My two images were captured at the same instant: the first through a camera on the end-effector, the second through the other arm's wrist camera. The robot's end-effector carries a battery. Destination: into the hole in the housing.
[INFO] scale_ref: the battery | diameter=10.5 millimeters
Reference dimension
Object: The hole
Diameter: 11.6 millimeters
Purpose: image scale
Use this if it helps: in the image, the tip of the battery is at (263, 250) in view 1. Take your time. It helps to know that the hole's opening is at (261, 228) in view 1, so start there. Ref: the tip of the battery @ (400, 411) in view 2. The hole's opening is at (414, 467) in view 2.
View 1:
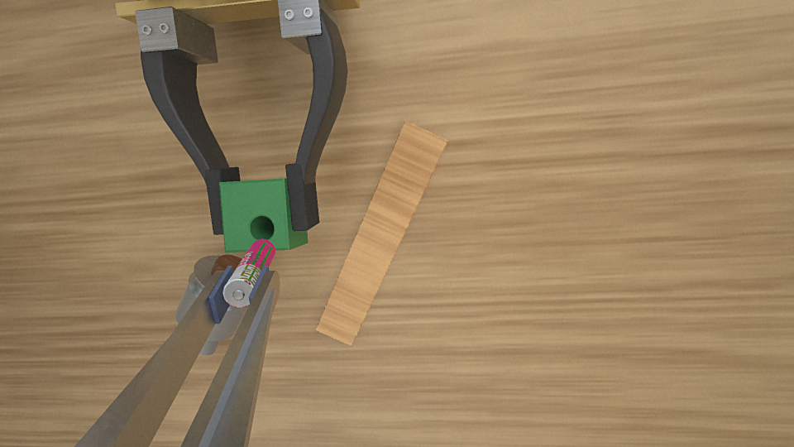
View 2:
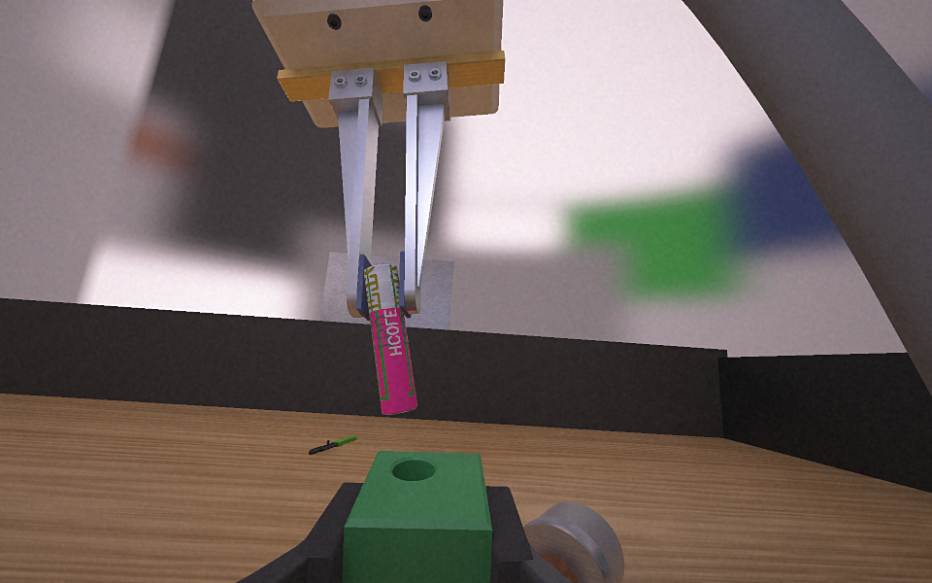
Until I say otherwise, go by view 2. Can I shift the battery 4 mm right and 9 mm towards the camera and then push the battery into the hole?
Not yet. Swing the battery's rear end 10.4° right and 13.8° towards the camera, pivoting on its leading end. Then make that move, and push it straight in.
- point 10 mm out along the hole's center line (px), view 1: (251, 230)
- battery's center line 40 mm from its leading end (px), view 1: (241, 288)
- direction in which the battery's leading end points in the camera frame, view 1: [-0.11, -0.27, 0.96]
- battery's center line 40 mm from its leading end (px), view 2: (382, 280)
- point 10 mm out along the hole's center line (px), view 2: (415, 431)
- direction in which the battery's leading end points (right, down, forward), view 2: [0.17, 0.97, -0.18]
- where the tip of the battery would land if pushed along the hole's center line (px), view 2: (398, 452)
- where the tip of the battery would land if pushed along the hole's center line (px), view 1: (274, 246)
